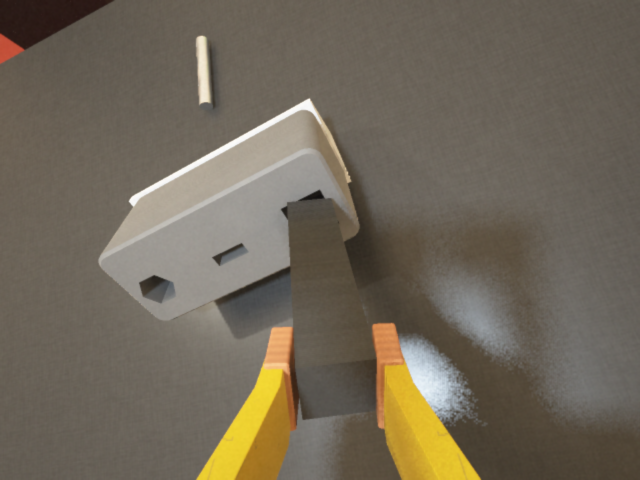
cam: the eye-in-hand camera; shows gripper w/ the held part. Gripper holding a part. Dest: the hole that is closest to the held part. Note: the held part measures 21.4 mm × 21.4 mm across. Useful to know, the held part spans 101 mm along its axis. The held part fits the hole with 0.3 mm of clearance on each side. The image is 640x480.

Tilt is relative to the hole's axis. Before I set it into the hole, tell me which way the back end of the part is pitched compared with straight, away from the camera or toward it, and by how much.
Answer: Toward the camera by 4°
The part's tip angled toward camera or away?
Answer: away
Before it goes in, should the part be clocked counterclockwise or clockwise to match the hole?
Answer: counterclockwise
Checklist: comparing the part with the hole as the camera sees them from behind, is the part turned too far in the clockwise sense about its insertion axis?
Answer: Yes
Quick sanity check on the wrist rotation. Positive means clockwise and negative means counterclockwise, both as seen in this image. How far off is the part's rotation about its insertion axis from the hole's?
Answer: 24°
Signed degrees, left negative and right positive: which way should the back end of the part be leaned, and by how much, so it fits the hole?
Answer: -2°
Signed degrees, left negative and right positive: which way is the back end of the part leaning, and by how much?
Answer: +2°
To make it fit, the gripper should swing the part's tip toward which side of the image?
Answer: Right
